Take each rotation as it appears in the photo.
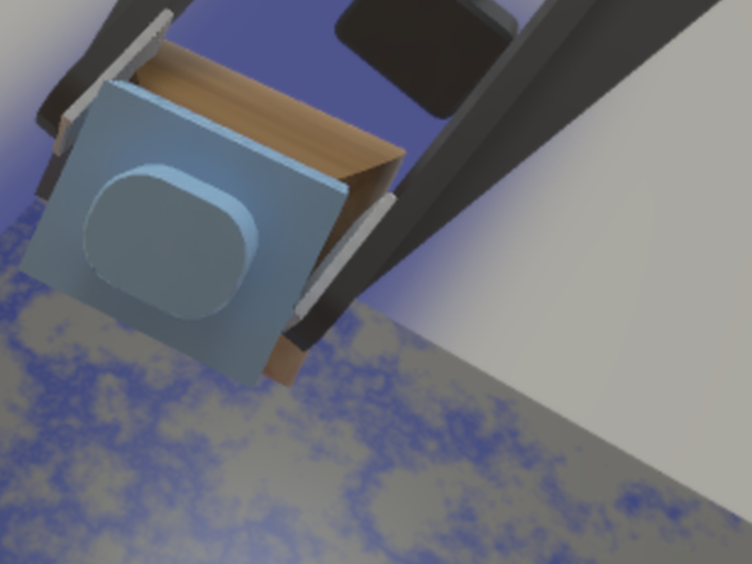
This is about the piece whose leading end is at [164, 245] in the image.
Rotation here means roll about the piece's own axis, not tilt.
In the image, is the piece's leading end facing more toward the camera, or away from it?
toward
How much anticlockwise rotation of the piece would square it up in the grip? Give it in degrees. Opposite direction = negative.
-15
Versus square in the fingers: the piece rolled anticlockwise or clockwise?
anticlockwise
